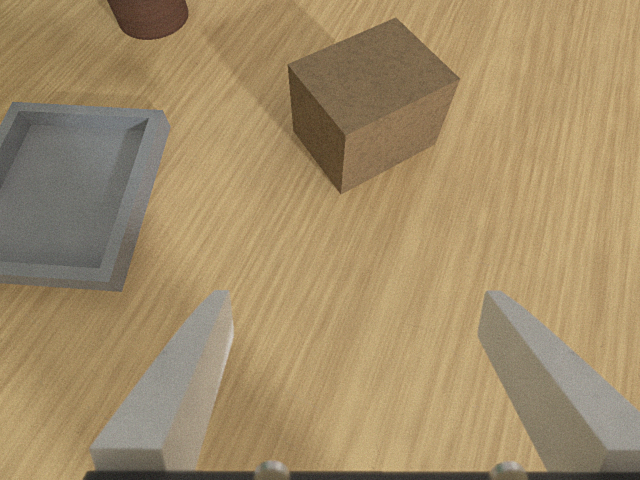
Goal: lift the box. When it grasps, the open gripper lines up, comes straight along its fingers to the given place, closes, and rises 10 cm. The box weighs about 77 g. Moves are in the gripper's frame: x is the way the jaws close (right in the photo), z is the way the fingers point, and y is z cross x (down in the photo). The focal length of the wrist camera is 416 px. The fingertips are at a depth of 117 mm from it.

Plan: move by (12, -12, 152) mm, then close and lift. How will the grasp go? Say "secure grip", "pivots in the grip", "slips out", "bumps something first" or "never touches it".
slips out
